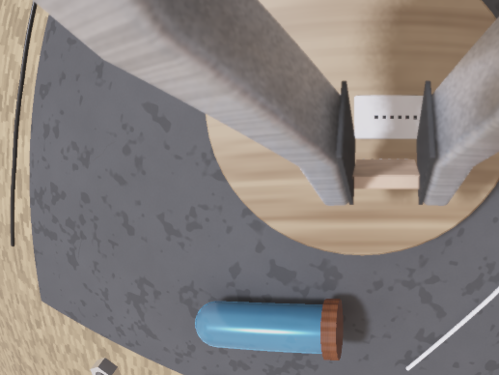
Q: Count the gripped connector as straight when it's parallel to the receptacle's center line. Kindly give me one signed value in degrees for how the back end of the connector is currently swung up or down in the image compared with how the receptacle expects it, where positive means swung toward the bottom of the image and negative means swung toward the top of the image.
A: +3.7°

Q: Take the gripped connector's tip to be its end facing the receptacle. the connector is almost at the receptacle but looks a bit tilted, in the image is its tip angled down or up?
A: its tip is angled up.

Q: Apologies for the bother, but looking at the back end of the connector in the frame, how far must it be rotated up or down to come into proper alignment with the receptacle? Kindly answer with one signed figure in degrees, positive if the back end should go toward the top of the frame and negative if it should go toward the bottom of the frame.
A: +3.7°

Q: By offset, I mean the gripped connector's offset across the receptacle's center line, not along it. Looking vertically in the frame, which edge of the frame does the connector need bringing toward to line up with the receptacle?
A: The top edge

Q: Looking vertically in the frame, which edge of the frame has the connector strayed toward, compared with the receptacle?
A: The bottom edge

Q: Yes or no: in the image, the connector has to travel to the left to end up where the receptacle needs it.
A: No

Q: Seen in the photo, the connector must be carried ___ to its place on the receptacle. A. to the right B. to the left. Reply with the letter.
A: A
